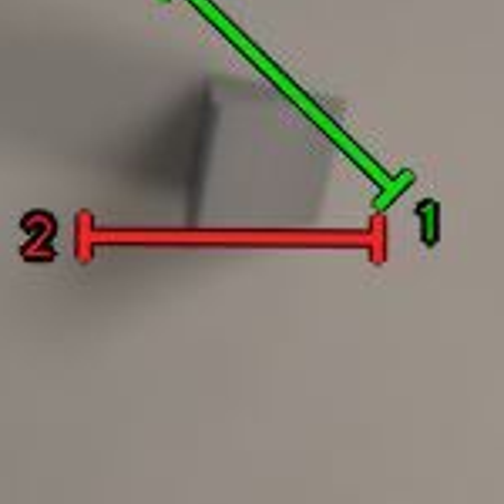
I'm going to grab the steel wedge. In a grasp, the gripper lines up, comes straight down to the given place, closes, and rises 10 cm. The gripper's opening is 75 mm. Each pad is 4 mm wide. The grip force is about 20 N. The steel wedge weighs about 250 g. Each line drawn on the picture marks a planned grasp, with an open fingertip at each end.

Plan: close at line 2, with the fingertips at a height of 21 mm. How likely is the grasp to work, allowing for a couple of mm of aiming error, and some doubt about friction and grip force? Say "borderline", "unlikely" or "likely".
unlikely
